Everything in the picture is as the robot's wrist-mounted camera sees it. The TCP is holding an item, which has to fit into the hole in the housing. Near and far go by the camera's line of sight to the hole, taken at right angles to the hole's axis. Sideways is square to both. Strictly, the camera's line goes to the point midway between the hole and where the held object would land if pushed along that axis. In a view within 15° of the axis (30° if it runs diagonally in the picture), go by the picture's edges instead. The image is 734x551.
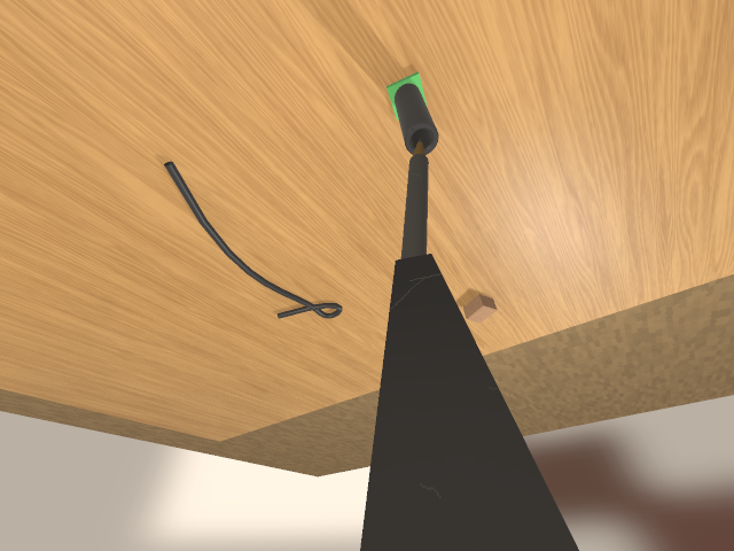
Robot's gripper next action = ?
Tilt the item's rear end 11 deg right, pivoting on its leading end. Shift the item 2 mm farther from the camera. Then guide it straight in.
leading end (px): [420, 138]
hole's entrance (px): [421, 140]
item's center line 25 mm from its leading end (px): [418, 170]
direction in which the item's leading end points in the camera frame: [0.13, -0.79, 0.59]
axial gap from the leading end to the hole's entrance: 3 mm
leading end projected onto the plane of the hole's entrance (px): [419, 136]
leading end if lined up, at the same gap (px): [422, 142]
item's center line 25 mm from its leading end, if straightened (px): [428, 164]
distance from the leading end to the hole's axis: 2 mm
